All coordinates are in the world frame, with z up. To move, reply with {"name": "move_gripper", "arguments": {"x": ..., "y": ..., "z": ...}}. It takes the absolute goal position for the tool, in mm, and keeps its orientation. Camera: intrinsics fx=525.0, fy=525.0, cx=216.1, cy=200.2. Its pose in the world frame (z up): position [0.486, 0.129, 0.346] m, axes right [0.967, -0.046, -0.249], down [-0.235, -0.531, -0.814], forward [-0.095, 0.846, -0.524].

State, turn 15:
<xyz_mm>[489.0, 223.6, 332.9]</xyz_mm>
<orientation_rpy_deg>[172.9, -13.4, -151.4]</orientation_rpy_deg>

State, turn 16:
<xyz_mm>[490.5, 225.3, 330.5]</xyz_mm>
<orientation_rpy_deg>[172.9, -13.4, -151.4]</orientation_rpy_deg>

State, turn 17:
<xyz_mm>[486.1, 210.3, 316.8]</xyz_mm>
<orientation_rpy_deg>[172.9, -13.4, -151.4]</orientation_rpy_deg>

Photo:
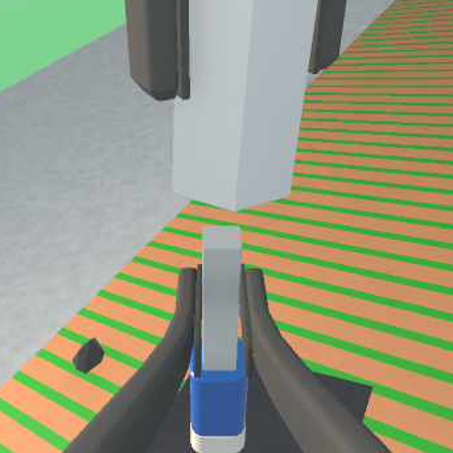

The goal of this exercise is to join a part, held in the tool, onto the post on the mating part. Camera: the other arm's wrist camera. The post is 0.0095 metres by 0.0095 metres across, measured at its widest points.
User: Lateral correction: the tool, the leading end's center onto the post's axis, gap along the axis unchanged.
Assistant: {"name": "move_gripper", "arguments": {"x": 486.7, "y": 234.3, "z": 316.6}}
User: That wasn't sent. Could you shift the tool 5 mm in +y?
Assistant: {"name": "move_gripper", "arguments": {"x": 486.1, "y": 215.3, "z": 316.8}}
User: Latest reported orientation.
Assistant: [172.9, -13.4, -151.4]
